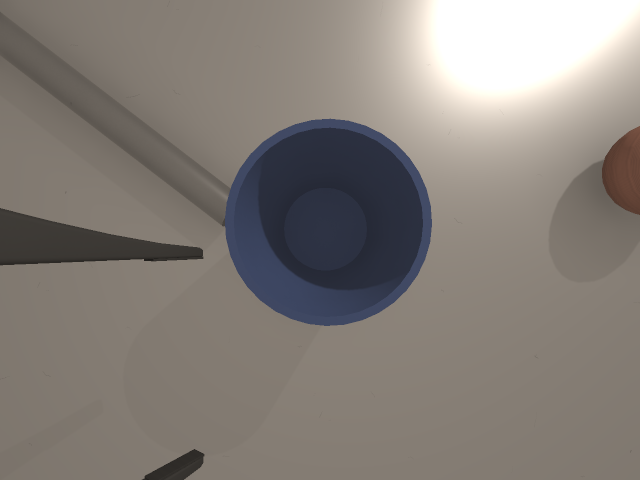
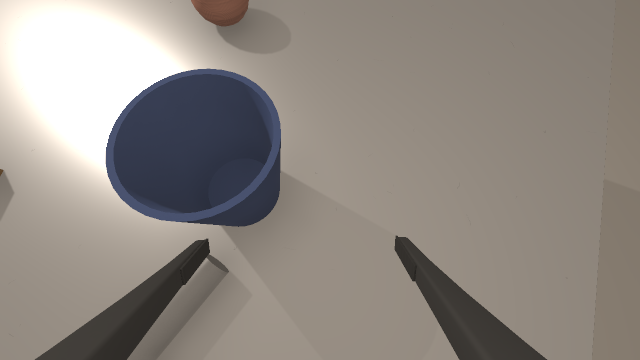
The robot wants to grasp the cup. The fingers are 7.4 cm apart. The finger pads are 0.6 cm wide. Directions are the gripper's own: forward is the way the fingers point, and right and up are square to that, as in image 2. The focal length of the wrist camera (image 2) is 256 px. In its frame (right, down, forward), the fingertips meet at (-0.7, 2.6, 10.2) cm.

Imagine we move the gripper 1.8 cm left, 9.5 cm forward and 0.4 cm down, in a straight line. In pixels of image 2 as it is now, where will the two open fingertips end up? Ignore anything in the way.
(237, 187) and (334, 185)

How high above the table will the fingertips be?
0.2 cm

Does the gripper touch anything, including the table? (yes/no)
yes

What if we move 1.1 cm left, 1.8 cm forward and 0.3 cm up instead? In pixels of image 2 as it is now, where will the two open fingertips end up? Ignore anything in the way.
(200, 219) and (360, 217)

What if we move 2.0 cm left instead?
(158, 246) and (345, 243)

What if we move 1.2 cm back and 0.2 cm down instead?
(195, 266) and (404, 263)

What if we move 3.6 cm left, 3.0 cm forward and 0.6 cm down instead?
(164, 226) and (307, 224)

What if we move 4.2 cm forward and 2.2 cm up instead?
(236, 168) and (374, 167)

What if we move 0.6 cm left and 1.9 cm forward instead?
(212, 225) and (370, 223)

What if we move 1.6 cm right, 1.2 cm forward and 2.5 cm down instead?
(260, 280) and (417, 277)
